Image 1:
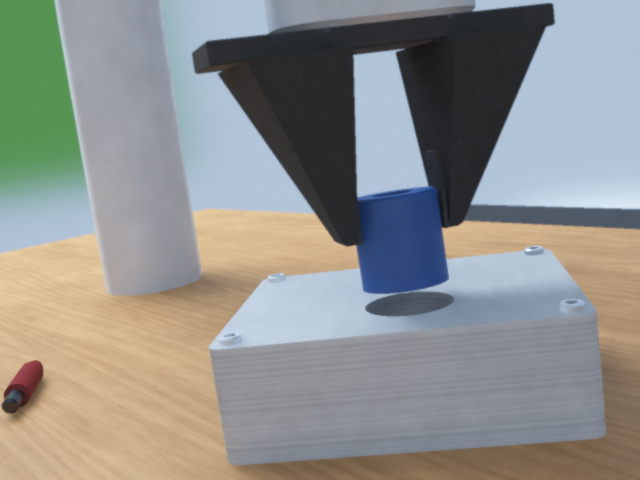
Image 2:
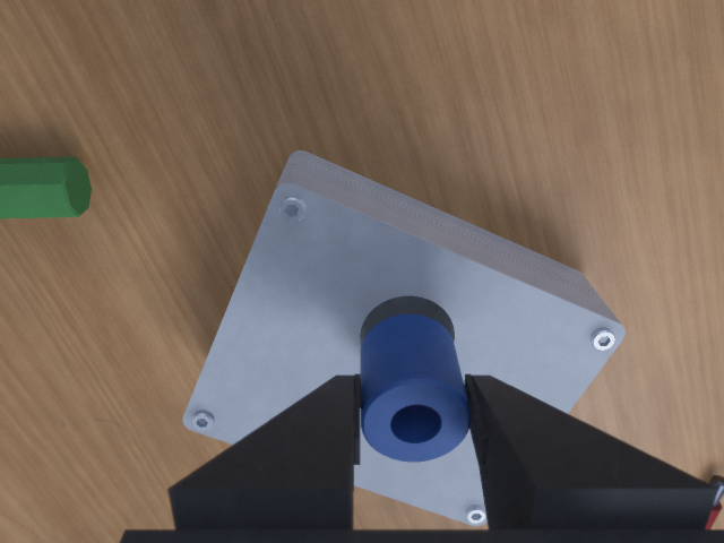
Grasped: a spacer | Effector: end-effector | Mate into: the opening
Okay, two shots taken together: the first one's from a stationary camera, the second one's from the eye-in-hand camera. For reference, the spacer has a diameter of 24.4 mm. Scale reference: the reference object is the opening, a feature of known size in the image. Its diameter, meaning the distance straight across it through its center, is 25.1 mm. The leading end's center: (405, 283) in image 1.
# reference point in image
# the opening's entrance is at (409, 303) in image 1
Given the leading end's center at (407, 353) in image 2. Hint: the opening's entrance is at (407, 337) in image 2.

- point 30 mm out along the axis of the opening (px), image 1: (396, 198)
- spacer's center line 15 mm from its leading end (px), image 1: (398, 231)
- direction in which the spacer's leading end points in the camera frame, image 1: [0.16, 0.98, 0.12]
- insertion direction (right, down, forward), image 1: [0.13, 0.98, 0.17]
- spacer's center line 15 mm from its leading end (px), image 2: (412, 392)
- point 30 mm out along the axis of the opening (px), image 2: (416, 409)
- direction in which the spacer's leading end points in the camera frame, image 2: [-0.01, -0.48, 0.88]
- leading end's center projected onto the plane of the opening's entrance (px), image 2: (406, 342)
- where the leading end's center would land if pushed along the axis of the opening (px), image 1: (408, 302)
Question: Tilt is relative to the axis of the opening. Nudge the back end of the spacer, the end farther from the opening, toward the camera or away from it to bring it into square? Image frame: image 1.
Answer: Toward the camera
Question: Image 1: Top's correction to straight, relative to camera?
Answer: 3° toward the camera.
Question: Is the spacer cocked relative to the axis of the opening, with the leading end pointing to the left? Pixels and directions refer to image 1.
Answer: no
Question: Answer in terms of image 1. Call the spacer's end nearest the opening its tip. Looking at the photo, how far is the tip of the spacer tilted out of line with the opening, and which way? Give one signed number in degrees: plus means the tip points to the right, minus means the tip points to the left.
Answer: 2°
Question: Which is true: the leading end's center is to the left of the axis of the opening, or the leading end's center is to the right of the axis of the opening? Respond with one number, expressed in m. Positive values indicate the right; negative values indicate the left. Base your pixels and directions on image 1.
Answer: -0.0003
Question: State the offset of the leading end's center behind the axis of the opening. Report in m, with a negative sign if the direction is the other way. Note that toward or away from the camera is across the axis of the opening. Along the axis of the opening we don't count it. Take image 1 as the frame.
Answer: 0.0015
